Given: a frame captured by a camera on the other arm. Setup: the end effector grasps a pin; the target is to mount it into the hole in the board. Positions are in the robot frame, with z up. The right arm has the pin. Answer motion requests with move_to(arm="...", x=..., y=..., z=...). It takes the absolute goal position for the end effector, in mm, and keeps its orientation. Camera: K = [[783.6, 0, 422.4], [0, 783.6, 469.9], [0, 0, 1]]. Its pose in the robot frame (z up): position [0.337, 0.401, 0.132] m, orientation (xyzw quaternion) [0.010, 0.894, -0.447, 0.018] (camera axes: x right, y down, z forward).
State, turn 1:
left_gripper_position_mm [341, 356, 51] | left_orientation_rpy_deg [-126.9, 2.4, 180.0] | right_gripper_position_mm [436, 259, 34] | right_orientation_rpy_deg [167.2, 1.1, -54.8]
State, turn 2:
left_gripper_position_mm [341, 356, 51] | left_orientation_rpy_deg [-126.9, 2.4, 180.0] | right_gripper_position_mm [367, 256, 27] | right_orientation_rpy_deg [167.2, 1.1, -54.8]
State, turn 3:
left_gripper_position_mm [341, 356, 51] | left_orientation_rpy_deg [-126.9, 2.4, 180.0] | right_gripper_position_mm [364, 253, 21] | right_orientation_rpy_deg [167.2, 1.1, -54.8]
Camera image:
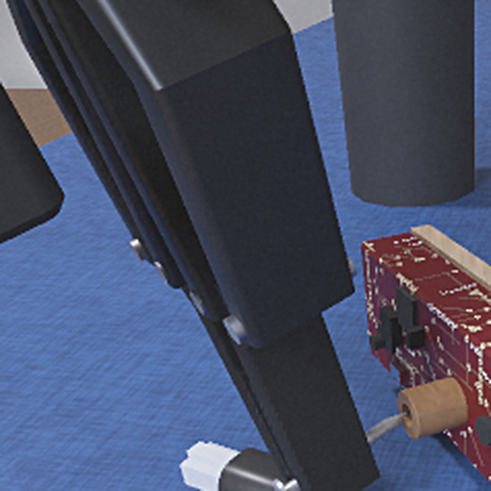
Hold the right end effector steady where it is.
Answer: move_to(arm="right", x=364, y=253, z=21)
